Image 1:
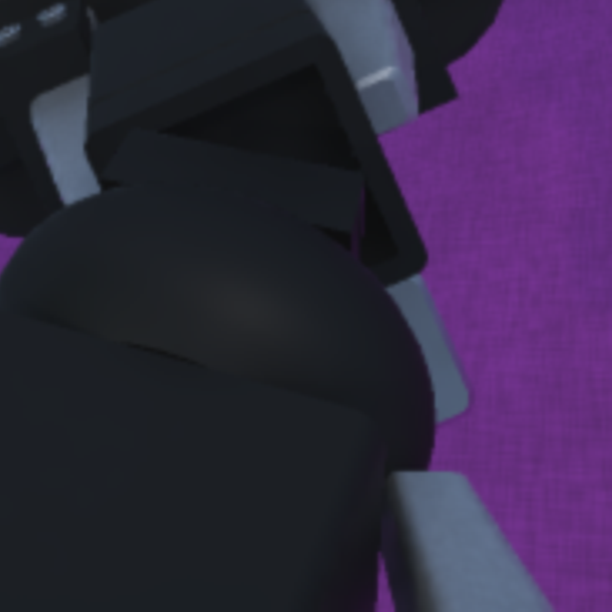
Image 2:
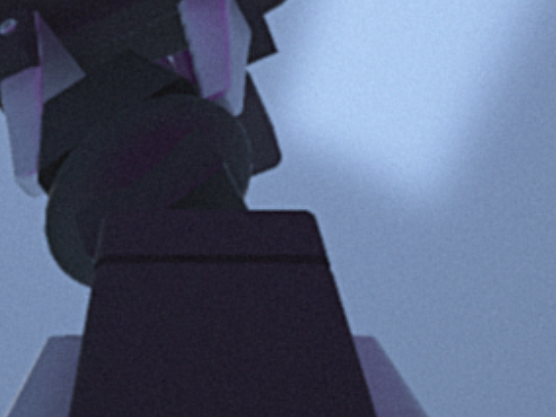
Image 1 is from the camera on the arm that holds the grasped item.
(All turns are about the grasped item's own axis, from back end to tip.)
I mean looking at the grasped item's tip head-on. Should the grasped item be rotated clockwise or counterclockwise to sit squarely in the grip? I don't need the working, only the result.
counterclockwise
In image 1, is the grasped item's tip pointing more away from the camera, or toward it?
away
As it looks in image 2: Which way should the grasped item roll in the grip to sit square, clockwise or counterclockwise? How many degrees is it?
3° counterclockwise
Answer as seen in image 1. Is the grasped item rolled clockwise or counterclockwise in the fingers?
counterclockwise
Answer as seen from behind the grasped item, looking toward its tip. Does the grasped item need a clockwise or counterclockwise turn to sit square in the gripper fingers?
clockwise
